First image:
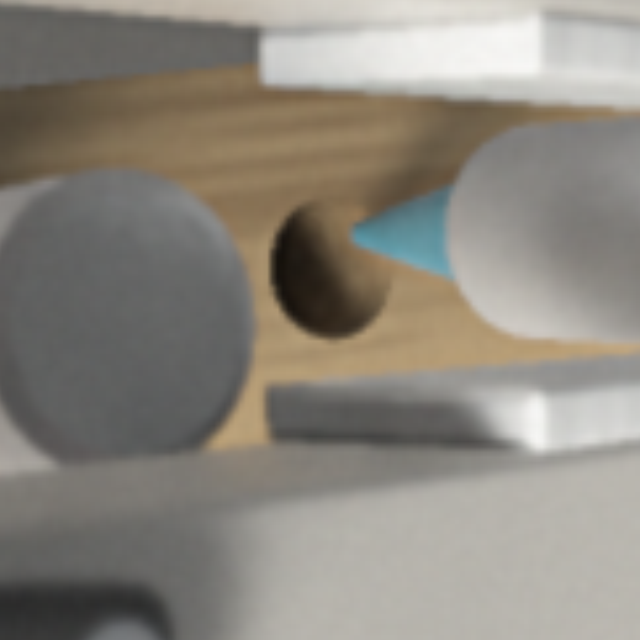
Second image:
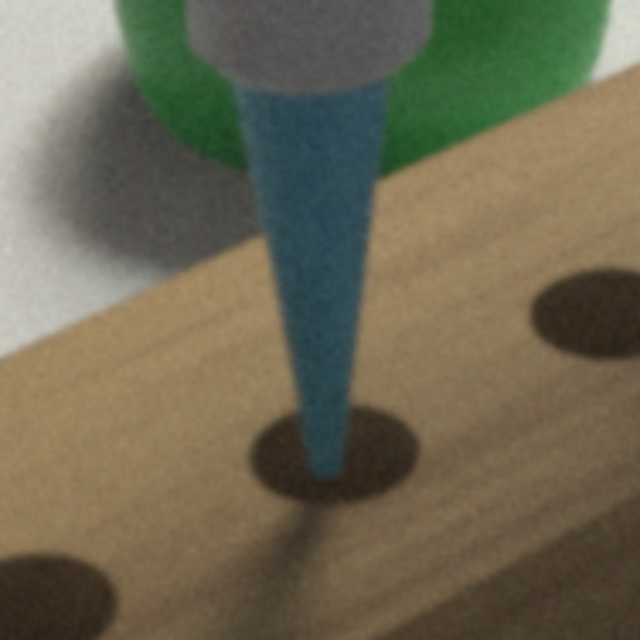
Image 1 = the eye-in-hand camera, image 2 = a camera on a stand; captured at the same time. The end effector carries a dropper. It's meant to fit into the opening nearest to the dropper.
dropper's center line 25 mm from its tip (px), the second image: (310, 41)
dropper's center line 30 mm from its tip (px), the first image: (574, 231)
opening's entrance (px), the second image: (334, 453)
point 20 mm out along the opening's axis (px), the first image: (476, 253)

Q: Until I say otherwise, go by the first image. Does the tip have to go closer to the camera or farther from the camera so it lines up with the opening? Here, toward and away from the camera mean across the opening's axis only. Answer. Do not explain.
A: closer
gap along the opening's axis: 1.1 mm
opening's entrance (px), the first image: (331, 268)
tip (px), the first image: (361, 233)
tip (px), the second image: (326, 468)
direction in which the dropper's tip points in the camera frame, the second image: [0.01, 0.90, 0.43]
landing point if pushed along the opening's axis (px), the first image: (354, 234)

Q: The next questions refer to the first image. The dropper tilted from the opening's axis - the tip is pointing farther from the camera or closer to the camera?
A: farther
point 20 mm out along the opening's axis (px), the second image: (315, 134)
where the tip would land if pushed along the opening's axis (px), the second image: (327, 485)

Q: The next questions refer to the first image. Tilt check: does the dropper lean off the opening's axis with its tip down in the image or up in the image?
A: up
